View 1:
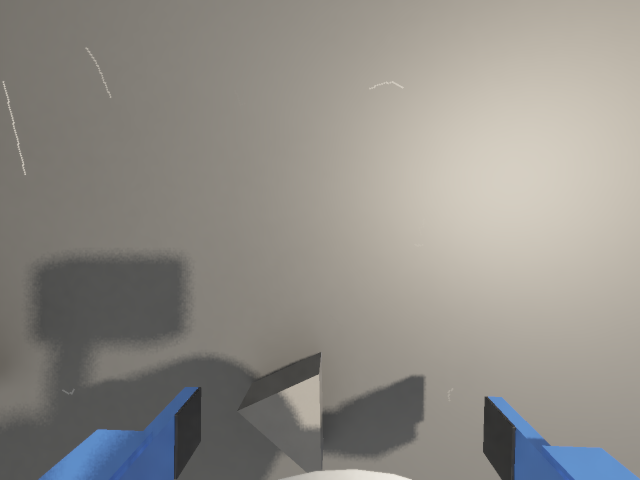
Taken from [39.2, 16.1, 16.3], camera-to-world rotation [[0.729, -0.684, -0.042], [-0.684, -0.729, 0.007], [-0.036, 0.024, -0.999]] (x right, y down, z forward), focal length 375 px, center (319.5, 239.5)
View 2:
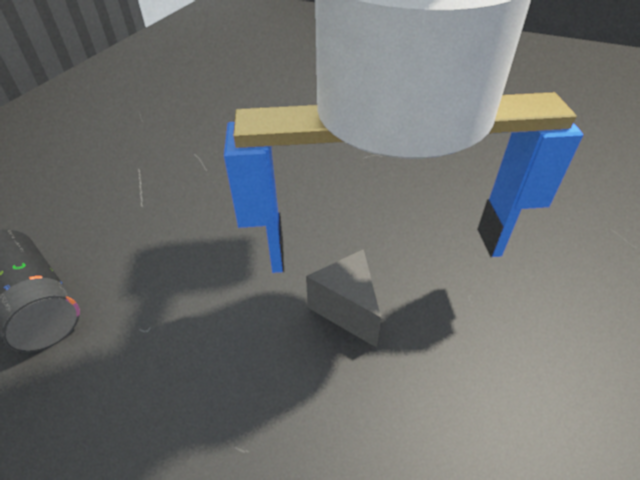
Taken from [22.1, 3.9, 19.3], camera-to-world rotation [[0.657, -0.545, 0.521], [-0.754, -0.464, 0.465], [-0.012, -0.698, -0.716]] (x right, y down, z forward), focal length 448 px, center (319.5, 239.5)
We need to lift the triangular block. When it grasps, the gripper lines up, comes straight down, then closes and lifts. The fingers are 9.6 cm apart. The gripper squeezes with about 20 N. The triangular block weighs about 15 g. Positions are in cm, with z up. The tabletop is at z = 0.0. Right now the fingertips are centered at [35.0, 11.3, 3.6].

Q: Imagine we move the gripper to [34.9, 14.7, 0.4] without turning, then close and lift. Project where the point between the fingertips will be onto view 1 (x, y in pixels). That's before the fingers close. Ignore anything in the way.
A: [283, 323]

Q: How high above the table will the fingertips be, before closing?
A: 0.4 cm

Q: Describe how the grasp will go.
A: The fingers miss it, and close on air.

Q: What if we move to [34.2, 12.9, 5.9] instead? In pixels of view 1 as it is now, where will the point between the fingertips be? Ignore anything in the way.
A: [280, 435]
